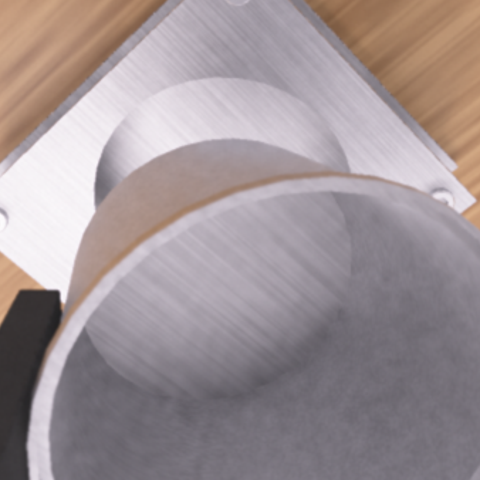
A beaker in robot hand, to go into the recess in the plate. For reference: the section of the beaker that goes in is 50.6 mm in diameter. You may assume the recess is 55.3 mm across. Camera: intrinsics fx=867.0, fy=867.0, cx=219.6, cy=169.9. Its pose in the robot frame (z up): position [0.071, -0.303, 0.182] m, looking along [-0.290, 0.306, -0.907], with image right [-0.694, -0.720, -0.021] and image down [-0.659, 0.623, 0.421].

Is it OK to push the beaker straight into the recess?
Not yet. Tilt the beaker's rear end 15° to the left and 5° further from the camera, pivoting on its leading end. Shift the beaker 3.3 mm further from the camera. Then slide it straight in.
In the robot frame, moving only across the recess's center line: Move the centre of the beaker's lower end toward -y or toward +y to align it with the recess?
+y
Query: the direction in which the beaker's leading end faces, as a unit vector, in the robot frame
[0.12, 0.24, -0.96]
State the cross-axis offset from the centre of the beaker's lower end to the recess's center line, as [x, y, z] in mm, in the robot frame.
[-2.5, 2.2, 0.0]
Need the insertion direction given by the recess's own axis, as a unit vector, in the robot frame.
[0.00, 0.00, -1.00]
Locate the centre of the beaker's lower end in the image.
(218, 276)
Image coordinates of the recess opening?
(223, 201)
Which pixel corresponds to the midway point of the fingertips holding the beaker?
(283, 336)
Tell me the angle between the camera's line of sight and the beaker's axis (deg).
30°
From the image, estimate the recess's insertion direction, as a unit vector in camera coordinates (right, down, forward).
[0.02, -0.42, 0.91]
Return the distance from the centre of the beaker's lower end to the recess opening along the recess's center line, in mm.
35.6 mm
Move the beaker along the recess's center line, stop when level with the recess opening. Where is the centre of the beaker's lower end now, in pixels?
(222, 187)
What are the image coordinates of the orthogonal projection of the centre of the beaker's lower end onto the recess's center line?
(219, 293)
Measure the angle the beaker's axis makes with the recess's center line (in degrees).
16°
